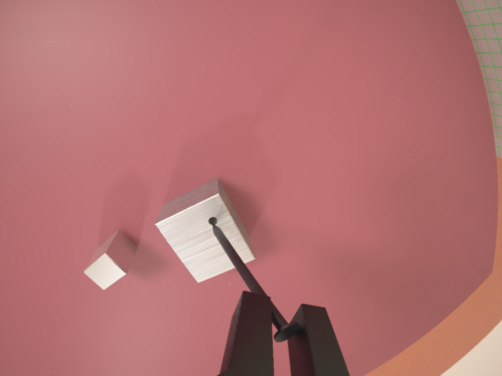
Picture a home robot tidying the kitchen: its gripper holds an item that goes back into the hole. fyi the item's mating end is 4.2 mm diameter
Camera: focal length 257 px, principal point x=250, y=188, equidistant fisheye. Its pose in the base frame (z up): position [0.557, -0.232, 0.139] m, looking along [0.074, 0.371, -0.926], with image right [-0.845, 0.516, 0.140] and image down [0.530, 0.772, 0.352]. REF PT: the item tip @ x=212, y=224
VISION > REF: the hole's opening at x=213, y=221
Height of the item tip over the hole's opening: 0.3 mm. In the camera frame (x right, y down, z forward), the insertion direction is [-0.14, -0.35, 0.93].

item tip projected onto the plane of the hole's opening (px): x=212, y=224

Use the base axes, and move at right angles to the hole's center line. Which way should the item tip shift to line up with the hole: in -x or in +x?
-x

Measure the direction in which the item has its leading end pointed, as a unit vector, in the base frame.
[0.22, -0.25, -0.94]

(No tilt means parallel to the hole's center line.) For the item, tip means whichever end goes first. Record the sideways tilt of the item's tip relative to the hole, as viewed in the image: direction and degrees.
Left, 19°

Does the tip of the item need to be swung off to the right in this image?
Yes.

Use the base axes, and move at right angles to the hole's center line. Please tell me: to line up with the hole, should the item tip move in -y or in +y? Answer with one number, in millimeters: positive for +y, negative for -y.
-1.3

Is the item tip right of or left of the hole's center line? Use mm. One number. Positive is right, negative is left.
-0.2

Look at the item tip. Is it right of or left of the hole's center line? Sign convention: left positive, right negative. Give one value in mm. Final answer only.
0.2

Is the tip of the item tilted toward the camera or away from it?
toward

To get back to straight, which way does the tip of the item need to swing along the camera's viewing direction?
Away from the camera
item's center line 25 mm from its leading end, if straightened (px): x=213, y=253

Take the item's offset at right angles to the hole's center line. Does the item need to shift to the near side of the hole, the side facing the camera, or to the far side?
near

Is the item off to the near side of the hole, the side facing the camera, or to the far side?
far

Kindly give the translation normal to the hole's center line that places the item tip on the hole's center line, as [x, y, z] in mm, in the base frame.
[-1.1, -1.3, 0.0]
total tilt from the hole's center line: 19°
